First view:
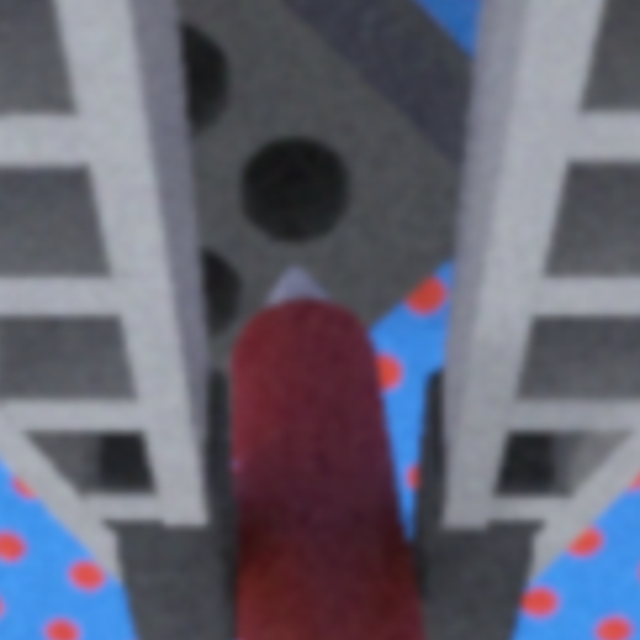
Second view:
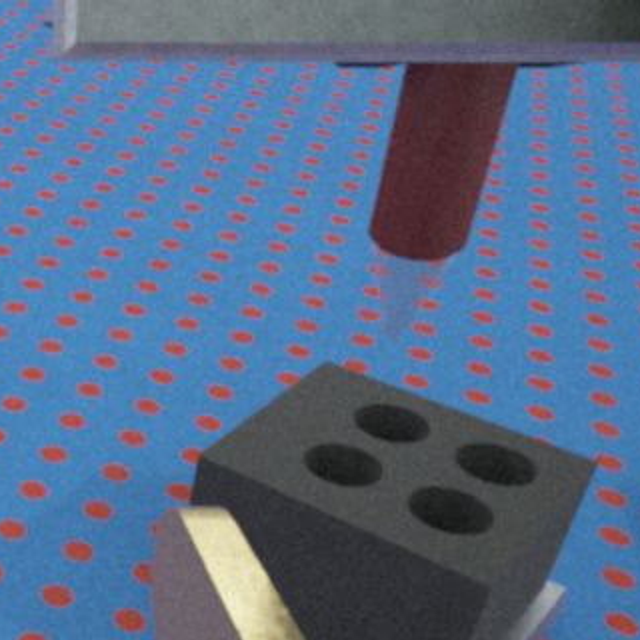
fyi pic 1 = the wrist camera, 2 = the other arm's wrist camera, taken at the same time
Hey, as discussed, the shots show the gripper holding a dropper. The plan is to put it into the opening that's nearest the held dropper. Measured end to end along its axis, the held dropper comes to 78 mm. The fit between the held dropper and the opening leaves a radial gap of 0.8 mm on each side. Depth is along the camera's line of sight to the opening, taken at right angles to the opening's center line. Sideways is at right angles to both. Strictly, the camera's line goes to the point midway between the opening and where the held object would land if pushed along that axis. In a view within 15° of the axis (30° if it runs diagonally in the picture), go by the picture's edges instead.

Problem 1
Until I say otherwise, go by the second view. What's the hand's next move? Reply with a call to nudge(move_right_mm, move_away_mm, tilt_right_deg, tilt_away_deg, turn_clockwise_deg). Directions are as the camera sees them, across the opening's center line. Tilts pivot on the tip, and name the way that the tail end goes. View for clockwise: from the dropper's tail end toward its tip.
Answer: nudge(-1.7, 4.4, 1, 5, 0)
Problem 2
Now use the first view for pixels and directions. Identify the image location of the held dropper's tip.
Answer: (295, 278)
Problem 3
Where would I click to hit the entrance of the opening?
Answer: (295, 191)
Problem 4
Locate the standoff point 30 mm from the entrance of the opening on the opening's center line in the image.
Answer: (291, 333)
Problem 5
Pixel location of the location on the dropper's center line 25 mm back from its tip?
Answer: (308, 407)
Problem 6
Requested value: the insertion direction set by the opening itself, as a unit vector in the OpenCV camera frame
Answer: [0.02, -0.72, 0.70]
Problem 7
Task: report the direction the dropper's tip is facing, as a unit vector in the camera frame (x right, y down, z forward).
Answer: [-0.03, -0.67, 0.74]
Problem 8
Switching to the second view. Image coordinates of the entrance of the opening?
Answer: (342, 464)
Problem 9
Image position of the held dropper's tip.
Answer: (391, 336)
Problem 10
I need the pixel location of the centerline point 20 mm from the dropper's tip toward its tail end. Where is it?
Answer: (421, 218)
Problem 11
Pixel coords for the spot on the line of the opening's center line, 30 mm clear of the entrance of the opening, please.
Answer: (387, 307)
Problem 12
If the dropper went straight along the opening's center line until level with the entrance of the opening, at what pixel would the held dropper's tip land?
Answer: (349, 480)
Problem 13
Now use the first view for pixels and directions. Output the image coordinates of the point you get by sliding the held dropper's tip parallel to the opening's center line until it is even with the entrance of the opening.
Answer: (298, 151)
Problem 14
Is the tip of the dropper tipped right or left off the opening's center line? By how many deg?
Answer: 3.2° left
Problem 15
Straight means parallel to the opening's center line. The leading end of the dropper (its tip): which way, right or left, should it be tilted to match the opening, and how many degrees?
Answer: Right, 3.2°
